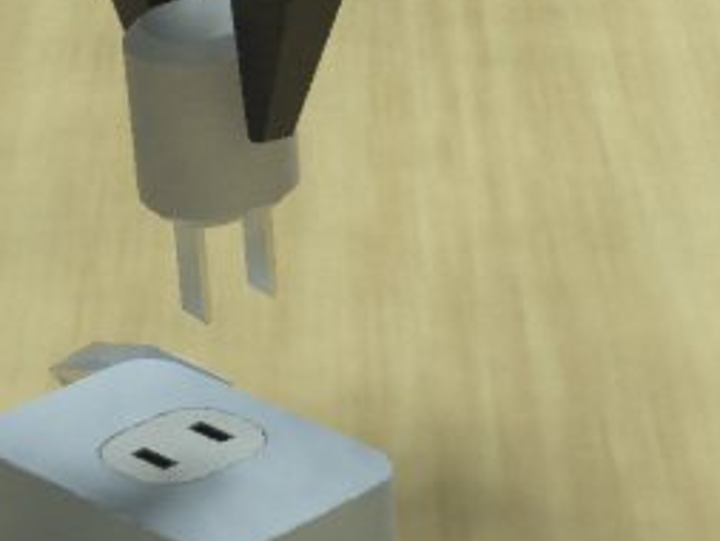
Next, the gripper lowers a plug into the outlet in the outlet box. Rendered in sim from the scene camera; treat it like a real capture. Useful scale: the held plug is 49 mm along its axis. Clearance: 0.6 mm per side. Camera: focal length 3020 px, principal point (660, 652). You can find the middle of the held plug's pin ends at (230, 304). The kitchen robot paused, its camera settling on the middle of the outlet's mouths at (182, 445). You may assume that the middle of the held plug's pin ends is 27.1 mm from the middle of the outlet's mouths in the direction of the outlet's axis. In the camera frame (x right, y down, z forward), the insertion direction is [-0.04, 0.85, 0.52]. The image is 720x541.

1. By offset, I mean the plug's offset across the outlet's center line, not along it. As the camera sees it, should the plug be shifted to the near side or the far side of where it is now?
the far side
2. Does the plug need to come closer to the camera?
No.
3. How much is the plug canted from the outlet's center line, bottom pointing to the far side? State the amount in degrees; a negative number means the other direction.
3.9
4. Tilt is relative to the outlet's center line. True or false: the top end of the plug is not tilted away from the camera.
True
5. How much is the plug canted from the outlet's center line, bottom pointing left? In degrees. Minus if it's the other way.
-2.5
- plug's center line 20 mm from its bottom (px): (220, 190)
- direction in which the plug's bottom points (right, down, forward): [-0.01, 0.81, 0.58]
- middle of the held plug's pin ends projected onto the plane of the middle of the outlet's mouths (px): (236, 455)
